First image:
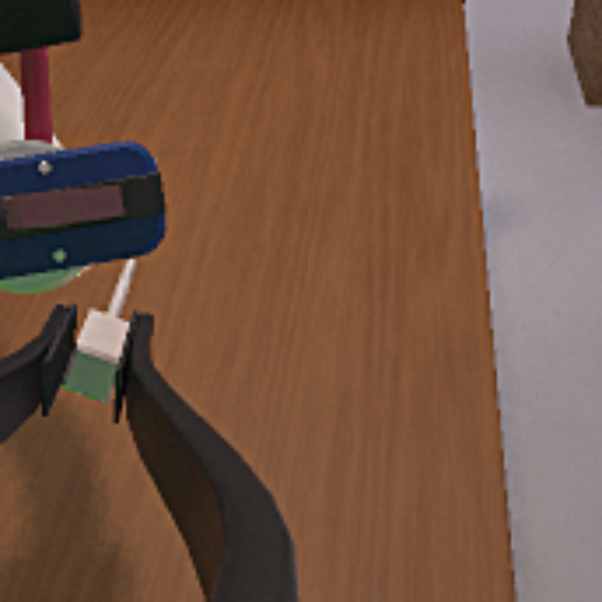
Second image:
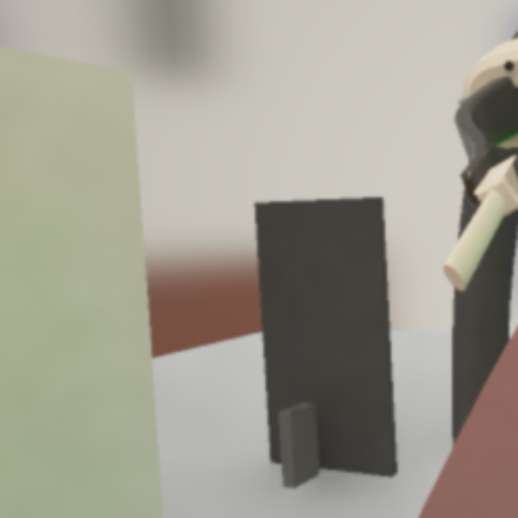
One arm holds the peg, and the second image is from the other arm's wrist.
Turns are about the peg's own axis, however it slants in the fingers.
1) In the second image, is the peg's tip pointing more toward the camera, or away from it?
toward
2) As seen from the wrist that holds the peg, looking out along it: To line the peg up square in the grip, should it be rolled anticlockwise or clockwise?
anticlockwise
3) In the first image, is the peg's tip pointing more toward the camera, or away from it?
away
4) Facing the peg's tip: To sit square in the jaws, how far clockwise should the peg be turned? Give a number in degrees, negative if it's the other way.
16
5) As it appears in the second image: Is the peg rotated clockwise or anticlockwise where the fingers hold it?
anticlockwise
